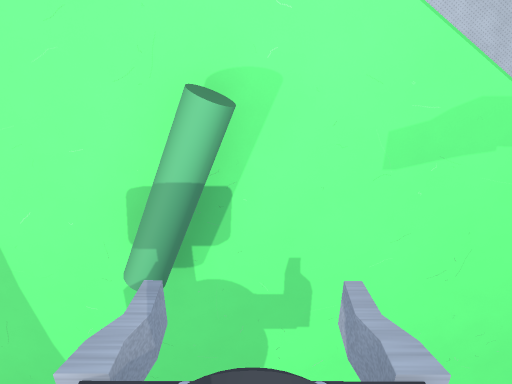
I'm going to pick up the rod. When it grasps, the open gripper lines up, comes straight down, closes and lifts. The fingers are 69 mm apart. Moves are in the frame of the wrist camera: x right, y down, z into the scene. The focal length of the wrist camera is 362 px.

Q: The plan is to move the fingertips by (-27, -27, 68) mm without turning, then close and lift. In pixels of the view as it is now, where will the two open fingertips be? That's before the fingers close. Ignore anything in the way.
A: (148, 219) and (267, 220)

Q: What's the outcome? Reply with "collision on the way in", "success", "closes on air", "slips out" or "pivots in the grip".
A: collision on the way in
